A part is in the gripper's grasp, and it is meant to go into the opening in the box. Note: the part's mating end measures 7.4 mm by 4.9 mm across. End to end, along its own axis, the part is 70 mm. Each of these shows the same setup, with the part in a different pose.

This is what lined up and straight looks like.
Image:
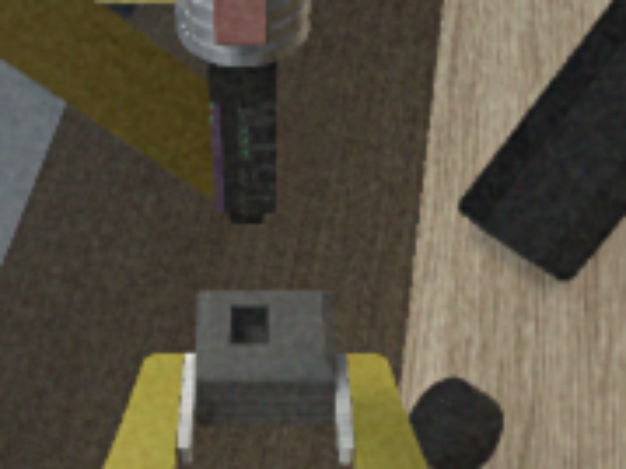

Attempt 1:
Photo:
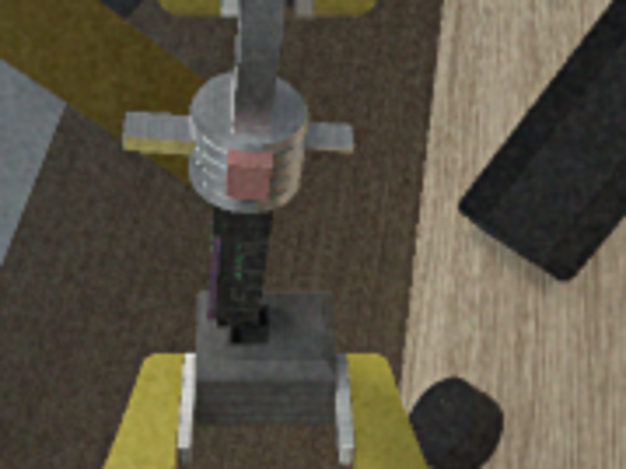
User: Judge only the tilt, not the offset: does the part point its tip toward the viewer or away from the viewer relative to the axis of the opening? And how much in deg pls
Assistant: Toward, 1°
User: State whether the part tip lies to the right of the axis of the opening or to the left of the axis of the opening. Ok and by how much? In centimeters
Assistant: Left, 0.3 cm
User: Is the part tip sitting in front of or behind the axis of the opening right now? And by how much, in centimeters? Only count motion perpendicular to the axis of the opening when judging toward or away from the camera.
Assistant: 0.0 cm
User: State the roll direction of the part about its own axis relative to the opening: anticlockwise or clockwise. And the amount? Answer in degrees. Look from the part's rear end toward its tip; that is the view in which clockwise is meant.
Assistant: 0°
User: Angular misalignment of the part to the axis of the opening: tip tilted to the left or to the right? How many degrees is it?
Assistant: Left, 6°

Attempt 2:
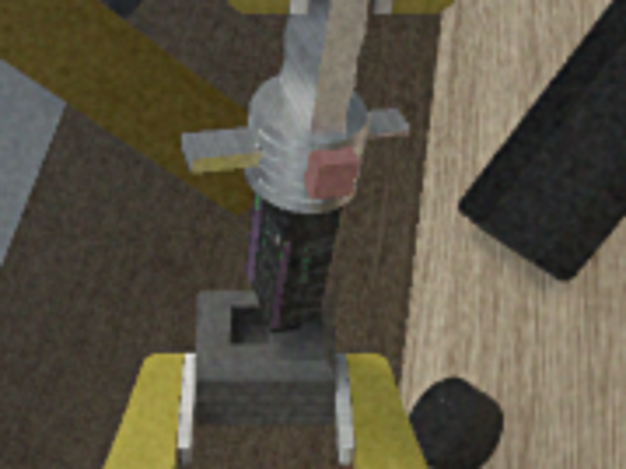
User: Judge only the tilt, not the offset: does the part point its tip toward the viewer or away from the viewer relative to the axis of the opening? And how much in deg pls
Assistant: Toward, 3°
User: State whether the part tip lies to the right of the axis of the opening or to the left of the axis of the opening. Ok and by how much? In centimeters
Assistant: Right, 0.5 cm
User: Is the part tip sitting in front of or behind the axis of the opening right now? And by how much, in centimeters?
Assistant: In front, 0.1 cm
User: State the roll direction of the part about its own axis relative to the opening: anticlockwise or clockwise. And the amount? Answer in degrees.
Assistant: Anticlockwise, 17°
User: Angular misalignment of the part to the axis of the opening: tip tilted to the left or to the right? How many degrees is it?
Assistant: Left, 6°

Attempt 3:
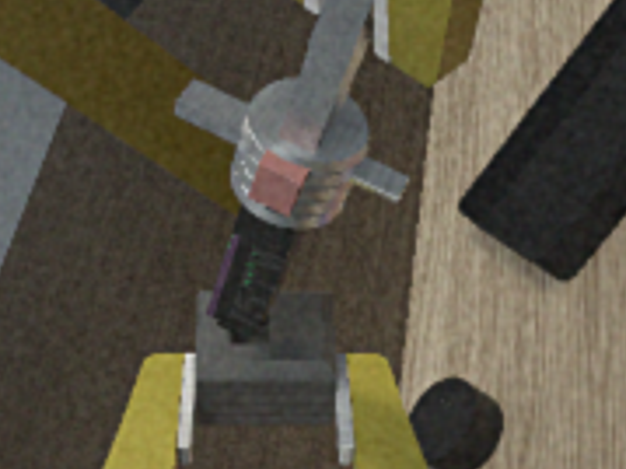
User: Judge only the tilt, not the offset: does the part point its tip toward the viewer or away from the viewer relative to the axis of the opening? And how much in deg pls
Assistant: Away, 1°
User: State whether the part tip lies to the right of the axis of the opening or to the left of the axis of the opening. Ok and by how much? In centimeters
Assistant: Left, 0.2 cm
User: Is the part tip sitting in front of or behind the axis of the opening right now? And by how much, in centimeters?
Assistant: In front, 0.5 cm
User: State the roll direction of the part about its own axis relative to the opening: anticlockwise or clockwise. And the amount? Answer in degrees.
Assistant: Clockwise, 22°
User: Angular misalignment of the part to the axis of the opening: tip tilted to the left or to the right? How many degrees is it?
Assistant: Left, 15°
